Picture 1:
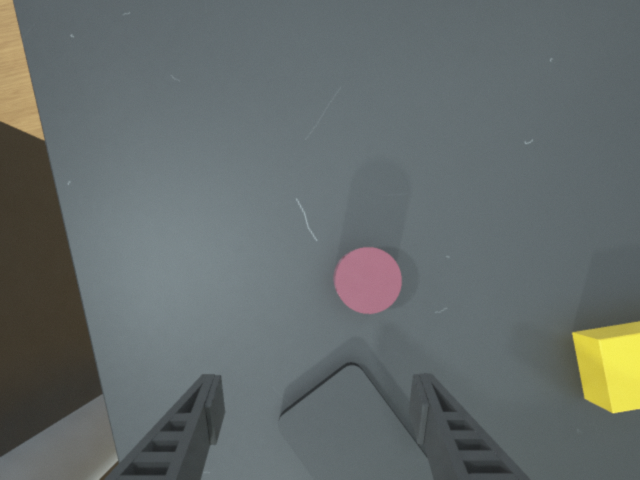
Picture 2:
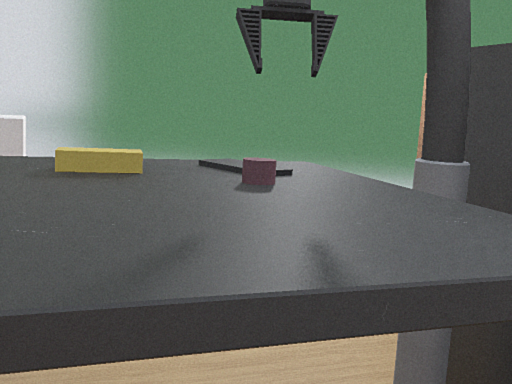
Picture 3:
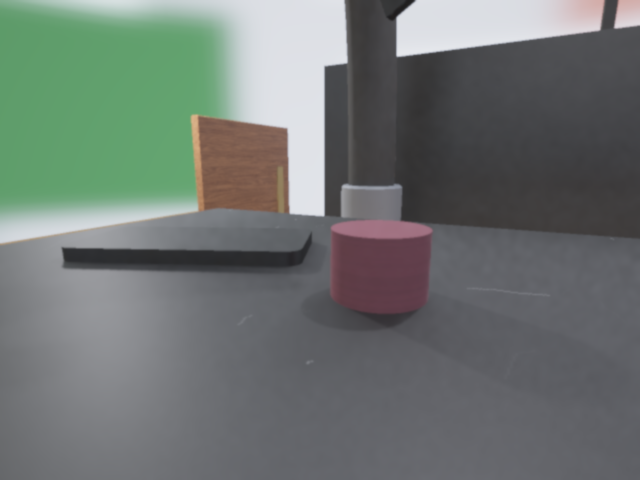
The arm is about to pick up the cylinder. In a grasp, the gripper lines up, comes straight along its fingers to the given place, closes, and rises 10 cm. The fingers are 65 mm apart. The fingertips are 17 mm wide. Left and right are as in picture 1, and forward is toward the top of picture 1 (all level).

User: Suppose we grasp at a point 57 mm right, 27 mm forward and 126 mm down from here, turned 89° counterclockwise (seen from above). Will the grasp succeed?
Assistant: No
